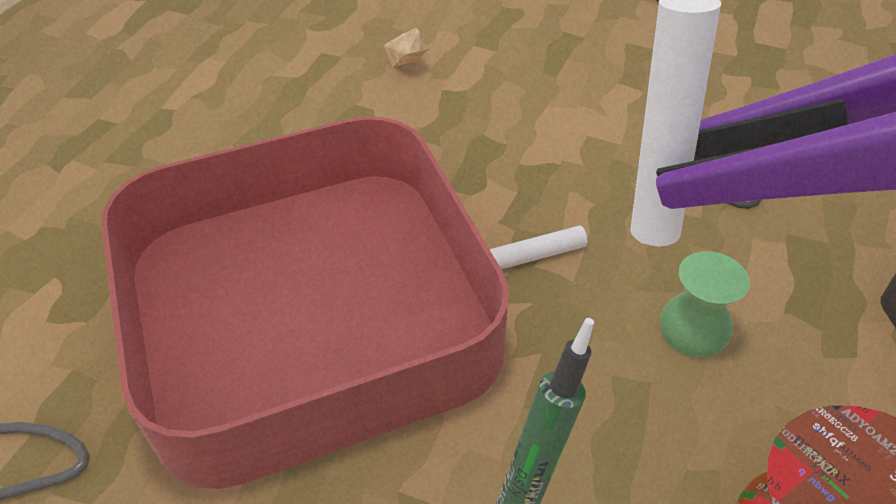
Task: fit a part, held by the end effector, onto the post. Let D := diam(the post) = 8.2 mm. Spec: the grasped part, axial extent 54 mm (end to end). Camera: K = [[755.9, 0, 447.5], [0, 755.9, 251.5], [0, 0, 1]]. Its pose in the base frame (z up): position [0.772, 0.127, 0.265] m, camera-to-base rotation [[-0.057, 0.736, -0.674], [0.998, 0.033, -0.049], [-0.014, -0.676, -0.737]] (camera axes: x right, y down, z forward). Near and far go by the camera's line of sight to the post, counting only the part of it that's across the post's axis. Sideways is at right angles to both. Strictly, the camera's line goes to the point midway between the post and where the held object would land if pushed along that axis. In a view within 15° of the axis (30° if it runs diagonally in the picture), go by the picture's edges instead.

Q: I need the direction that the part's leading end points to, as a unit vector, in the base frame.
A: [0.19, 0.04, -0.98]
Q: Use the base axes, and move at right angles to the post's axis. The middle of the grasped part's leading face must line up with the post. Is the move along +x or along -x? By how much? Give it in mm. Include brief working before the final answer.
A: Move right ≈ -6.6 mm, along [0.37, 0.92, -0.10]
Move farther from the camera ≈ 2.8 mm, along [-0.91, 0.34, -0.22]
x: -6.6 × 0.37 + 2.8 × -0.91 = -5.0 mm
Final answer: -x, 5.0 mm
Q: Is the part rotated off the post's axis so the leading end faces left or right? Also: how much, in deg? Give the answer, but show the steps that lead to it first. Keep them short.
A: Leading end at (655, 232)
50 mm back along its center line: (686, 24)
If it were straight, that would be at (741, 30)
The difference has a component of 53.1 px left
At about 5.24 px/mm, that's 53.1 / 5.24 = 10.1 mm
Its rear end leans asin(10.1 / 50) = 12° that way, so its leading end points right
Final answer: right, 12°
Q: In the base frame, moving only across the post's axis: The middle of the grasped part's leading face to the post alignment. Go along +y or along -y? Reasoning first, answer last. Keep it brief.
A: Move right ≈ -6.6 mm, along [0.37, 0.92, -0.10]
Move farther from the camera ≈ 2.8 mm, along [-0.91, 0.34, -0.22]
y: -6.6 × 0.92 + 2.8 × 0.34 = -5.1 mm
Final answer: -y
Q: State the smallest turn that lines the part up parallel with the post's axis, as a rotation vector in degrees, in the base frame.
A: [-12, 1, -2]
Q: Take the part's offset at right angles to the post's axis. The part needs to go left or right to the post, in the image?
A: Left
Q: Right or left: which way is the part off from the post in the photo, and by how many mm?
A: Right, 6.6 mm
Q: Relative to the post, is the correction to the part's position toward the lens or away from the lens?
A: Away from the lens
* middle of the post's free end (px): (589, 321)
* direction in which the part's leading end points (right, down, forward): [0.04, 0.80, 0.60]
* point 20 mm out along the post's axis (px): (612, 264)
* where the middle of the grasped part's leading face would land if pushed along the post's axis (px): (610, 337)
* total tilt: 12°
